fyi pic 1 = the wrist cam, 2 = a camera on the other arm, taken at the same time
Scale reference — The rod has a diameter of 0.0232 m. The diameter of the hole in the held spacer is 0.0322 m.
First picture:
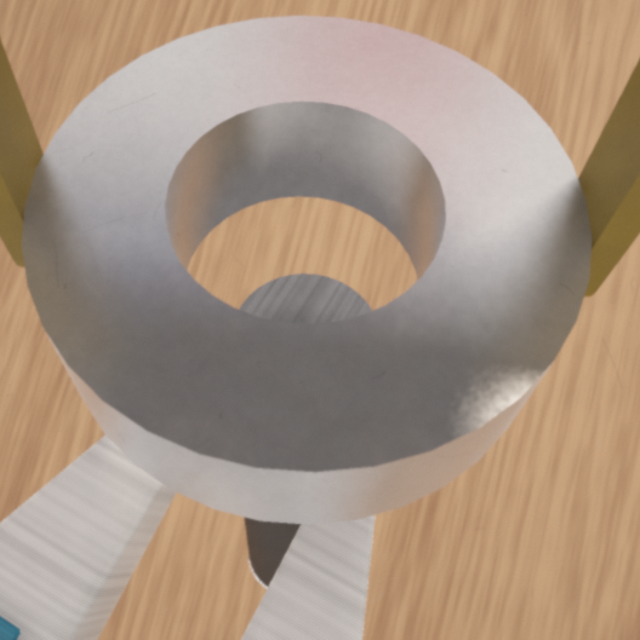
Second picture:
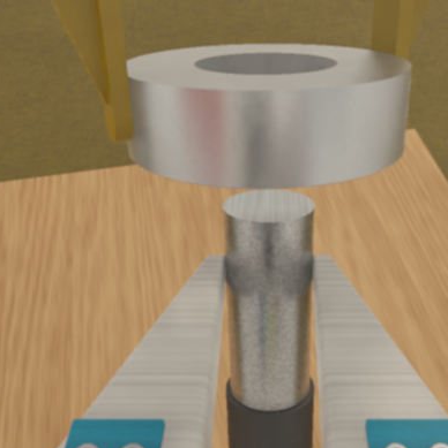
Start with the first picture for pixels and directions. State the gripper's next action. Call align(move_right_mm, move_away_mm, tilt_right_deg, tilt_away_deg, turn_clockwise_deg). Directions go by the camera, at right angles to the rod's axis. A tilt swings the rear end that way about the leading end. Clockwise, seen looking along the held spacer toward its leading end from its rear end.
align(1.1, 1.8, 0, 0, 0)
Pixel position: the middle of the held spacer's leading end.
(301, 289)
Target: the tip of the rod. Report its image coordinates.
(306, 335)
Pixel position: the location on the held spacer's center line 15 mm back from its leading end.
(304, 222)
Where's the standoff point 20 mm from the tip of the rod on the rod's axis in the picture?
(311, 263)
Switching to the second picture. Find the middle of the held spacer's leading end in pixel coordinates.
(266, 144)
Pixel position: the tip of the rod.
(268, 204)
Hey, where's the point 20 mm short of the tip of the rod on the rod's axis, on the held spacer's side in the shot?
(268, 126)
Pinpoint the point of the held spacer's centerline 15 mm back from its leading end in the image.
(265, 79)
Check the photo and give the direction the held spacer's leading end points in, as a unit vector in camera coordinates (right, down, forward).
[0.00, 0.89, 0.46]
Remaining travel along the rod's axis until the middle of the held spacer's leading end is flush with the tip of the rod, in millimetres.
16.1 mm
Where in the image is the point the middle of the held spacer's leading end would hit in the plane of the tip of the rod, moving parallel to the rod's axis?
(267, 207)
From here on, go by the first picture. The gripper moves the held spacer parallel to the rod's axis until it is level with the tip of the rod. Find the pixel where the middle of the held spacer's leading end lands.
(297, 345)
